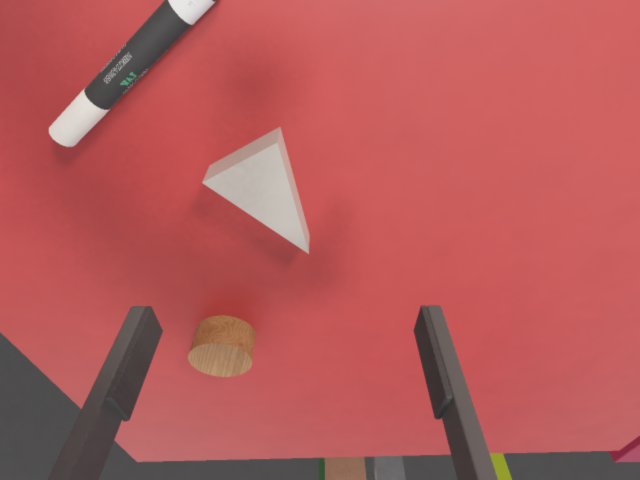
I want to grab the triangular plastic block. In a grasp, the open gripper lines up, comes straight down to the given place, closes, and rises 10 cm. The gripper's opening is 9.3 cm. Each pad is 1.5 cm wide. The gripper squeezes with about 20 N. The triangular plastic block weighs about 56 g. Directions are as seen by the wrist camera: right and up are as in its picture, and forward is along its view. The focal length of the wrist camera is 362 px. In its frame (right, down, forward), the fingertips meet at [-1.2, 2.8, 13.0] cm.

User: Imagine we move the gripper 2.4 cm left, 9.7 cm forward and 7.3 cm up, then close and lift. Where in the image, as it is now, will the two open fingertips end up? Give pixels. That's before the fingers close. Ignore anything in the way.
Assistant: [188, 168] and [336, 169]

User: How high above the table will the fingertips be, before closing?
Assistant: 2.9 cm

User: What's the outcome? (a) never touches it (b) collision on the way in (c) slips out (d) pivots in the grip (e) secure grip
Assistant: a

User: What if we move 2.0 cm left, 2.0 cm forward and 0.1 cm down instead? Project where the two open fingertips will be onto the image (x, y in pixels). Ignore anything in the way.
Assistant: [130, 311] and [355, 310]

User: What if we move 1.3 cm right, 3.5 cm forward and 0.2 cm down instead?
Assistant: [220, 307] and [424, 306]

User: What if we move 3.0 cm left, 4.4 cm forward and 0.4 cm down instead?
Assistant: [136, 307] and [329, 307]

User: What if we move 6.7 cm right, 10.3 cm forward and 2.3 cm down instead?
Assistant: [333, 319] and [476, 319]
